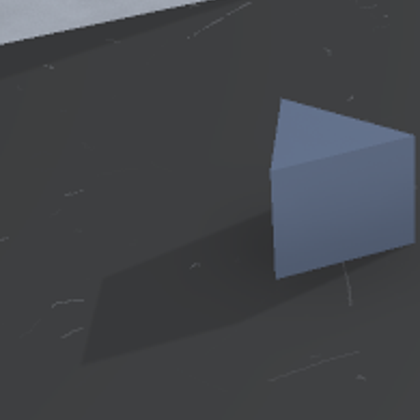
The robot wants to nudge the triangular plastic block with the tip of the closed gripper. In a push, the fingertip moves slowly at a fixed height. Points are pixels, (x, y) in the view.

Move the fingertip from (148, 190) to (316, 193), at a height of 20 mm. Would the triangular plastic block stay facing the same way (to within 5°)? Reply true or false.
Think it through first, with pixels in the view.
In the view, it goes mostly right.
The center of mass is at (323, 188). Projected to the push's height, it's at (324, 193).
The push's line passes through the center of mass.
Pushing right, through the center of mass, slides it with almost no turn.
Answer: true
